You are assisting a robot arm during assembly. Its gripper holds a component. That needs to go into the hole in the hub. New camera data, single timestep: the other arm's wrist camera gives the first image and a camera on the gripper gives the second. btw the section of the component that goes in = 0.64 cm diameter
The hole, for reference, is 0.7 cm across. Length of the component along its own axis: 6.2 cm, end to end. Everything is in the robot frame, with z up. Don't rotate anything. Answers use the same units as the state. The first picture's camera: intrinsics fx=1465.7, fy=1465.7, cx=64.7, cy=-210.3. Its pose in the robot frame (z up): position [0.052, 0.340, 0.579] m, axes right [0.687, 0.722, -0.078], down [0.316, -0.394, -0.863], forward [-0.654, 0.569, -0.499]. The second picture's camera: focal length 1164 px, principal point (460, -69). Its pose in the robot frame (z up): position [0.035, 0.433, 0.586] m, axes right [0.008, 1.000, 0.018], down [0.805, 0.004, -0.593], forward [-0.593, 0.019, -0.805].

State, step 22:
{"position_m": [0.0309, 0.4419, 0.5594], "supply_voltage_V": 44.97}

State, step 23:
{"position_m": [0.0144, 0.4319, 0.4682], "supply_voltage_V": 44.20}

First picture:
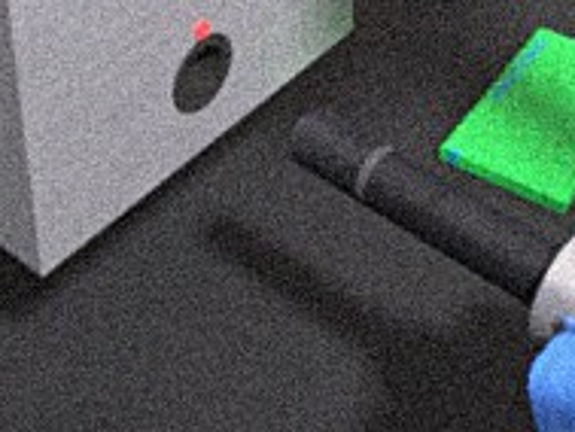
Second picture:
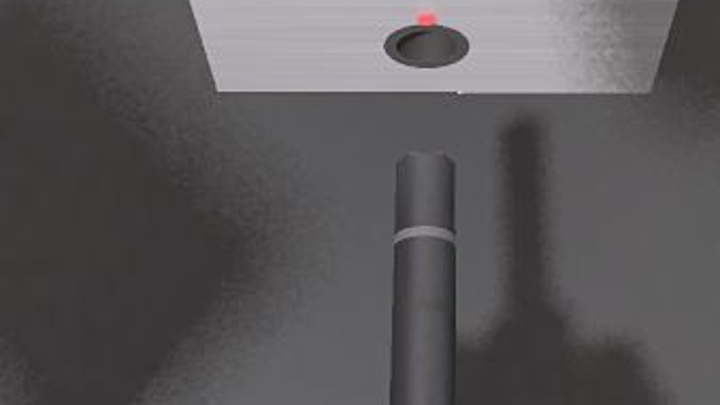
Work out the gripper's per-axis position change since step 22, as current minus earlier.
[-0.0165, -0.0100, -0.0912]
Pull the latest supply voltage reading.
44.20 V
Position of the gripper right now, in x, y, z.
[0.0144, 0.4319, 0.4682]
